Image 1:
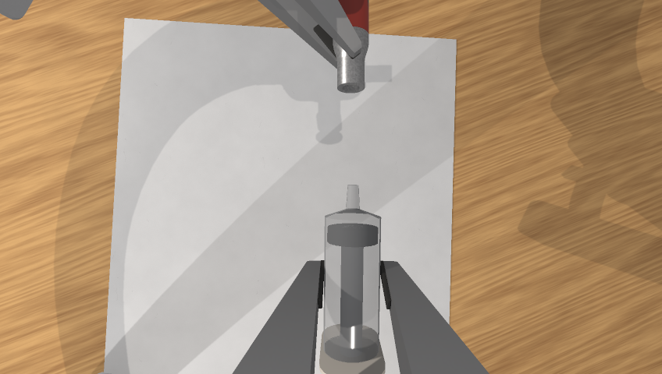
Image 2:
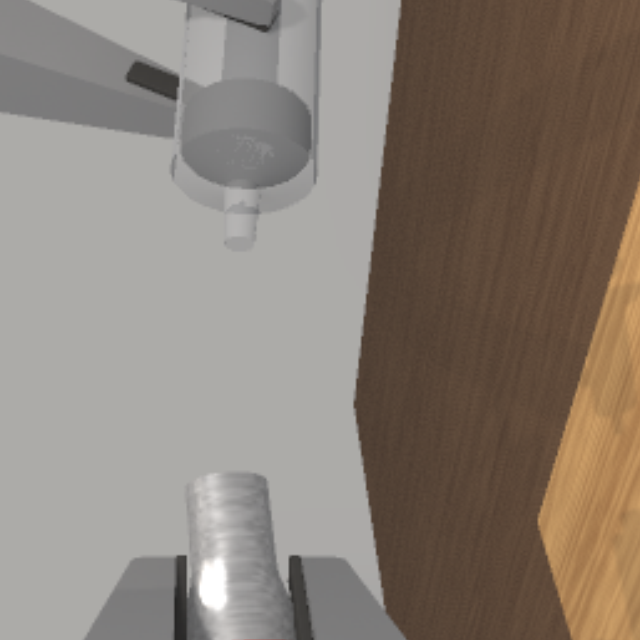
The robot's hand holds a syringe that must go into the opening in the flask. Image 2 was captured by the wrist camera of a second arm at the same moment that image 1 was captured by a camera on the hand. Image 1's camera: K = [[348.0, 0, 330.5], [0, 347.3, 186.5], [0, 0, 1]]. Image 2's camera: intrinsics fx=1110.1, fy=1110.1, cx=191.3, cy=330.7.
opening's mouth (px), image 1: (350, 88)
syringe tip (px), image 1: (353, 184)
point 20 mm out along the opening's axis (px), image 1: (350, 137)
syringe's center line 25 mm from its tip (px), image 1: (352, 246)
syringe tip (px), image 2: (239, 243)
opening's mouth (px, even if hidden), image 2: (226, 486)
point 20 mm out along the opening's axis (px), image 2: (213, 350)
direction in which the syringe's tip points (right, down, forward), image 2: [-0.07, 0.89, -0.46]
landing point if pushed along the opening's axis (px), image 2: (266, 486)
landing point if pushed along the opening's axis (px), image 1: (353, 93)
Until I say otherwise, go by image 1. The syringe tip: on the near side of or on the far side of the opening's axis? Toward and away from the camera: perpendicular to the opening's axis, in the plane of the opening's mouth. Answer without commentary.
far side
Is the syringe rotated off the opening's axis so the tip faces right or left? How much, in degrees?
right, 1 degree
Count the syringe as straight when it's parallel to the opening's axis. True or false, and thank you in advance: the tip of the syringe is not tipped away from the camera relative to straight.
True
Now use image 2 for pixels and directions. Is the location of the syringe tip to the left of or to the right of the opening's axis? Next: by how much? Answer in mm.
right, 5.3 mm
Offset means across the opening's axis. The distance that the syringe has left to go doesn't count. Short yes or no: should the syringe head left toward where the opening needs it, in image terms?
Yes
